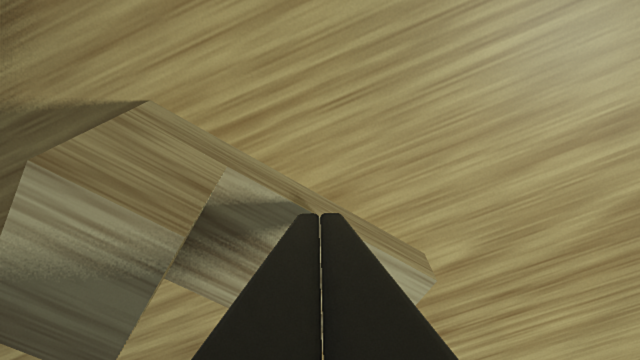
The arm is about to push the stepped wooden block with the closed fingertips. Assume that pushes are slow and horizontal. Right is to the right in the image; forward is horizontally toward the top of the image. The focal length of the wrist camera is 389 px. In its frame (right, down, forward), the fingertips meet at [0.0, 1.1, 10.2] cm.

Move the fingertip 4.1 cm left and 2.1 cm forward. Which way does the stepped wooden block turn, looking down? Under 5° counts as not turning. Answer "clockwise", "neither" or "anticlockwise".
anticlockwise

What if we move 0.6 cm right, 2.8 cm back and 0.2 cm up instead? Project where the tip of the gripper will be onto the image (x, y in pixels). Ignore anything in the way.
[341, 310]

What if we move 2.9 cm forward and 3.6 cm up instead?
[322, 164]
